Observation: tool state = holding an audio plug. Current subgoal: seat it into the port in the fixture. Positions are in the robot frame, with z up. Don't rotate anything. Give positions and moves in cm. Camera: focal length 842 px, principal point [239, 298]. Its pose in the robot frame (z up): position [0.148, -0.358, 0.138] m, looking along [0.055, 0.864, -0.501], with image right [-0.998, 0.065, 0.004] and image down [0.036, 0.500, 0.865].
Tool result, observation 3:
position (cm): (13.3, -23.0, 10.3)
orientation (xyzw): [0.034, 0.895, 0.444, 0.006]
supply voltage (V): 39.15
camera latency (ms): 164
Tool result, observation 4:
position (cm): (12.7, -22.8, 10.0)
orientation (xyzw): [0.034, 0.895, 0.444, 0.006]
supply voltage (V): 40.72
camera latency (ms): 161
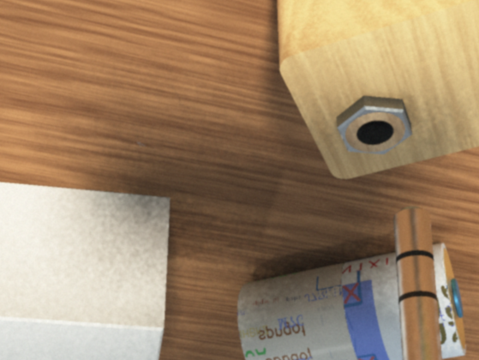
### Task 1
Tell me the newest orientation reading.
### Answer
[0.034, 0.895, 0.444, 0.006]
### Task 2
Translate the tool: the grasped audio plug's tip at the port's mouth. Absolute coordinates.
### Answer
(13.2, -23.2, 8.5)
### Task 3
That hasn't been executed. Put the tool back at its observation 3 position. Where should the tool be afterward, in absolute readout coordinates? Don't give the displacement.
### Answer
(13.3, -23.0, 10.3)
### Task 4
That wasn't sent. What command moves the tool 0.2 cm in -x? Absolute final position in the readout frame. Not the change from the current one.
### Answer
(12.5, -22.8, 10.0)
